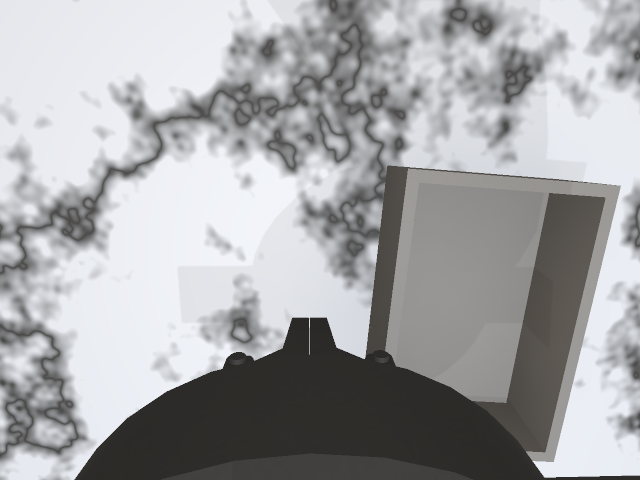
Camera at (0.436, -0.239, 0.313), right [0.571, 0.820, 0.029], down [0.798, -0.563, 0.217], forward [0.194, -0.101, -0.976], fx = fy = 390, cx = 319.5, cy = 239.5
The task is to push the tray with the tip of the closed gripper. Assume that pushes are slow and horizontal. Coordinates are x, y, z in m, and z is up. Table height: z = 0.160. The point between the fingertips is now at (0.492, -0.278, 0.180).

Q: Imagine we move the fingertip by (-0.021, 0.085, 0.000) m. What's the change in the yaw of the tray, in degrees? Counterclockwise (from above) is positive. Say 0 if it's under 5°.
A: -26
